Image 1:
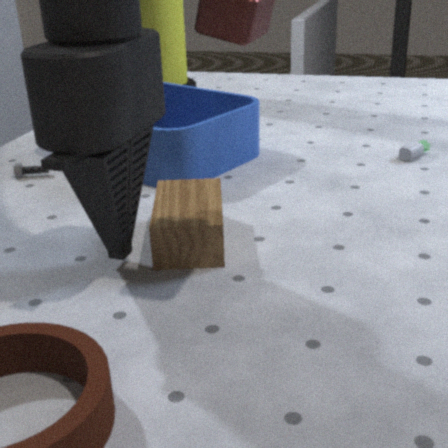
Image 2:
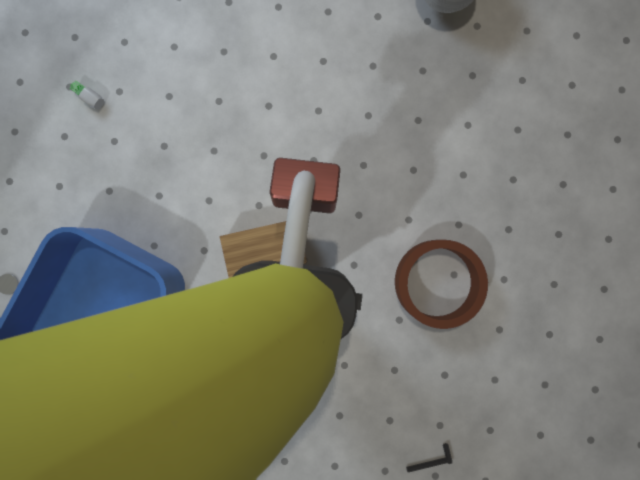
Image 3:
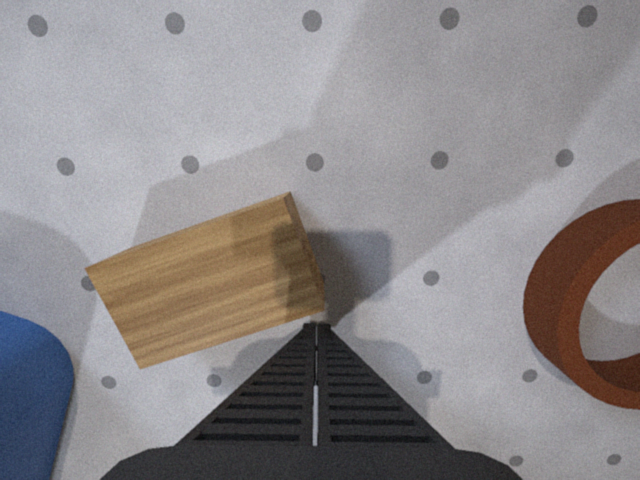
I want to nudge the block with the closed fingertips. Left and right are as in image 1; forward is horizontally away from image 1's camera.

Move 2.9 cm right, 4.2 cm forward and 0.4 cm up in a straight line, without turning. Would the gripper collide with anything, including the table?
Yes.
